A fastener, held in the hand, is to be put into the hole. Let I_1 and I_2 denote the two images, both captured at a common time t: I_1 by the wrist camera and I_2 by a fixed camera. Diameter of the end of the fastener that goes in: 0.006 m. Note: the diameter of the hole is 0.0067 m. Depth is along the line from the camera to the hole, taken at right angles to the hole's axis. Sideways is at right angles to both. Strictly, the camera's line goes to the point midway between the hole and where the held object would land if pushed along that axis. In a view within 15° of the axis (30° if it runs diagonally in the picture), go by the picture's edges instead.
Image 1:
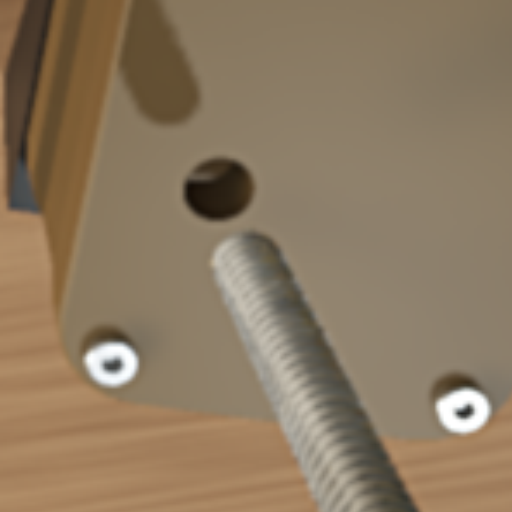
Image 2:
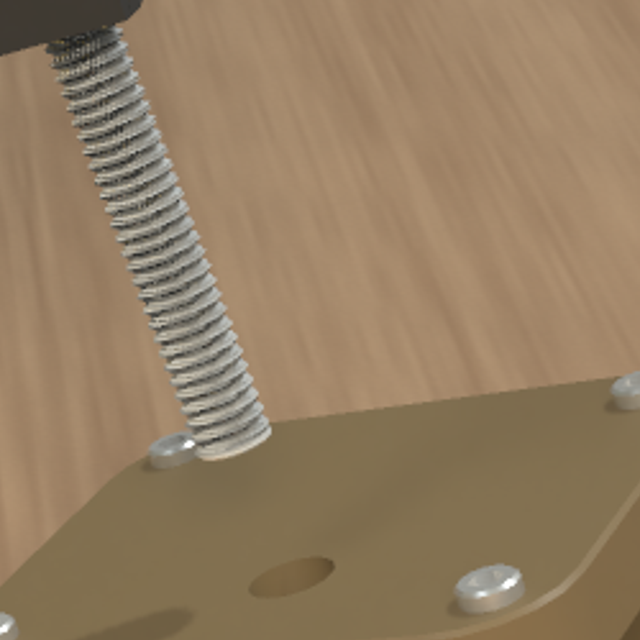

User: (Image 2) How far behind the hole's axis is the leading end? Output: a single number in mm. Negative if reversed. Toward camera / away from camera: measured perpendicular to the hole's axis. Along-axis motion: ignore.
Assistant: -0.1

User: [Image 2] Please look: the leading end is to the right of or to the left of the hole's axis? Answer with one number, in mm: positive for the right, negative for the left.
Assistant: -0.7

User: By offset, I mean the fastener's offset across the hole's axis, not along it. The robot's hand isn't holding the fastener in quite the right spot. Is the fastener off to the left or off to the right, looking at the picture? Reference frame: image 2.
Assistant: It's off to the left.

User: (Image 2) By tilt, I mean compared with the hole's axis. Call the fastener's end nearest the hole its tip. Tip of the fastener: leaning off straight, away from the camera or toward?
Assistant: Toward

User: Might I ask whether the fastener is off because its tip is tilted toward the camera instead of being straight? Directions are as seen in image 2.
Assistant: Yes

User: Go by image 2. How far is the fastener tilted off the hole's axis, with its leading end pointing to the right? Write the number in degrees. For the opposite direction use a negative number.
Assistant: 1
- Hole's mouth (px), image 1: x=219, y=189
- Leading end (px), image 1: x=246, y=259
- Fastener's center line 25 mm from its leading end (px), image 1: x=354, y=481
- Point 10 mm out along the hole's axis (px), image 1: x=246, y=257
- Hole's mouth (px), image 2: x=291, y=577
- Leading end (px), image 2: x=235, y=445
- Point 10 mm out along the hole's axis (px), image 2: x=249, y=456
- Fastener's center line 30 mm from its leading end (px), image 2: x=94, y=69
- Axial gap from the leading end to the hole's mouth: 11.2 mm
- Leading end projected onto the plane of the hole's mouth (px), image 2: x=282, y=580
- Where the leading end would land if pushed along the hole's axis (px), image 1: x=215, y=183
